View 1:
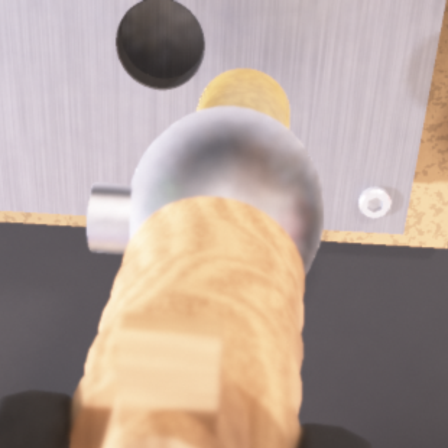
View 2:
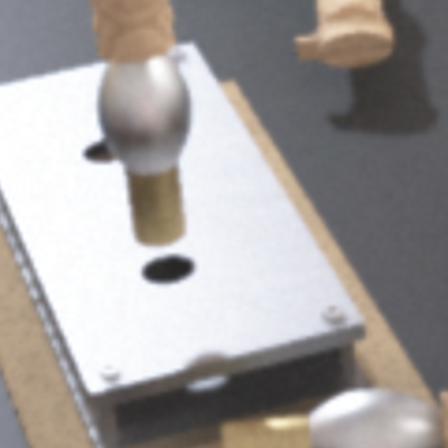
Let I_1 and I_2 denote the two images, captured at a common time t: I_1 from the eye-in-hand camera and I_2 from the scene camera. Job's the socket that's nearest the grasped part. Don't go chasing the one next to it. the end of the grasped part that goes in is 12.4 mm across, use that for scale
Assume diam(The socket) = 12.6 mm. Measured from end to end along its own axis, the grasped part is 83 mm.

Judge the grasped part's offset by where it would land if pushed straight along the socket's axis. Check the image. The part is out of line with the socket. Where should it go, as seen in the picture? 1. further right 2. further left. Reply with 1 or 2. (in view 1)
2
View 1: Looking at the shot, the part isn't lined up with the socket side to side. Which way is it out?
Right
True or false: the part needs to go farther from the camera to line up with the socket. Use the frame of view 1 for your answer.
False
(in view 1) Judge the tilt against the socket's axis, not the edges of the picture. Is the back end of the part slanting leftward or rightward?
It slants leftward.
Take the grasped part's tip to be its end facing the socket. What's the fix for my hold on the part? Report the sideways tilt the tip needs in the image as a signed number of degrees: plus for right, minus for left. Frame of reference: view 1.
-2°
